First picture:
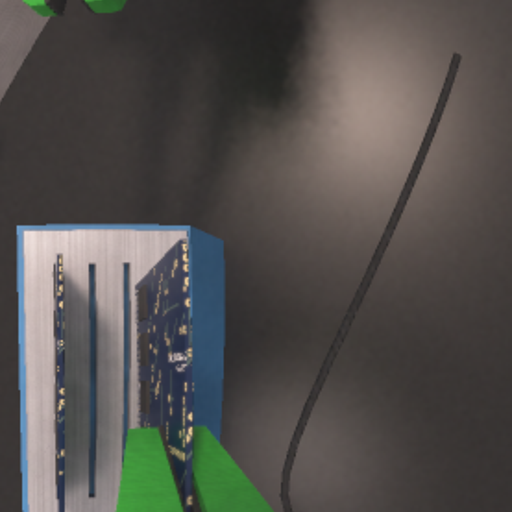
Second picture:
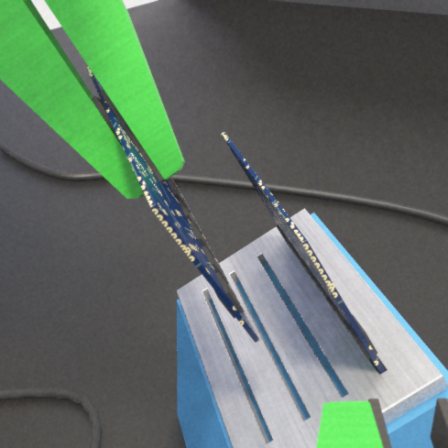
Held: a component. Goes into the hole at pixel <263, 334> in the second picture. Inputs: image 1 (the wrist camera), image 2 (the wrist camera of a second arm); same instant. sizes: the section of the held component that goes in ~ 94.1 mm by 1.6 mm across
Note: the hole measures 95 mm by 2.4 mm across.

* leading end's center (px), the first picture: (140, 428)
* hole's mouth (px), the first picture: (126, 385)
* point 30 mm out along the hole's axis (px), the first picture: (139, 401)
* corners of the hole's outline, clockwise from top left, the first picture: (123, 267), (129, 267), (127, 494), (121, 494)
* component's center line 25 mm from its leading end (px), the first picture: (156, 437)
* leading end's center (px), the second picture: (210, 253)
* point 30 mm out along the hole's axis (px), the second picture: (222, 274)
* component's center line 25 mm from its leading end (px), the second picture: (174, 203)
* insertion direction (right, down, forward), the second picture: [0.50, 0.70, 0.50]
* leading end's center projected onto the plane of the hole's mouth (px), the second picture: (258, 321)
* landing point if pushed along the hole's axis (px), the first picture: (125, 405)
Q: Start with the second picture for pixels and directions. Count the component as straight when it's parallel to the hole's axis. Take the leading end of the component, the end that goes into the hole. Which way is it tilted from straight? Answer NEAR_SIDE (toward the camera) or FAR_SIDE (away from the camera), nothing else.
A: FAR_SIDE
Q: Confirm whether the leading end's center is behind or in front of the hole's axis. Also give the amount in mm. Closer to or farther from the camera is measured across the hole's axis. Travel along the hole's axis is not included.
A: 8.1 mm behind
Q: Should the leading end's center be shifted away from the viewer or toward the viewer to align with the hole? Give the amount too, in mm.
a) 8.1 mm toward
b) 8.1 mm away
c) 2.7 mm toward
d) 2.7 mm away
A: a
